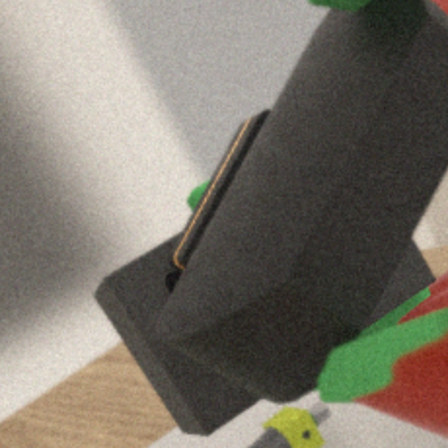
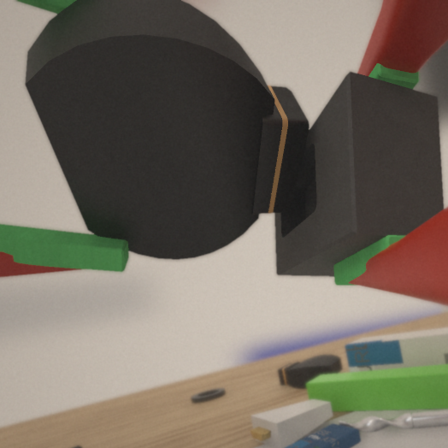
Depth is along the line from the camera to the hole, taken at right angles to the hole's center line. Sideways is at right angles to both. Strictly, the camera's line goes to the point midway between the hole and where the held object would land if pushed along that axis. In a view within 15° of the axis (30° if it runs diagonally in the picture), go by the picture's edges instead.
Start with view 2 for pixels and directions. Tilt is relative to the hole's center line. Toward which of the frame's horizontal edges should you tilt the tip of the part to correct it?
Toward the bottom edge
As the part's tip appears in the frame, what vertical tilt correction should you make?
Tip tilted down
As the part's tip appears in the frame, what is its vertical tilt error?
Tip tilted up
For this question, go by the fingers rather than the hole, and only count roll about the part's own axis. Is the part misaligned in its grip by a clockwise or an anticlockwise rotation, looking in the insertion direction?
Clockwise
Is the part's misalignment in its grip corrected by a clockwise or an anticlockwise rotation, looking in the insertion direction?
Anticlockwise
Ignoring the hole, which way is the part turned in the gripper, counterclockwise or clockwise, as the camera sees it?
It's turned clockwise in the gripper.
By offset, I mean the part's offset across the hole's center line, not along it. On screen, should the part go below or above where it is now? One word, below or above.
below
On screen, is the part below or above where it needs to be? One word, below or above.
above
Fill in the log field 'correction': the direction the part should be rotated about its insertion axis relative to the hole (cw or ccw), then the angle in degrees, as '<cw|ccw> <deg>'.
cw 29.2
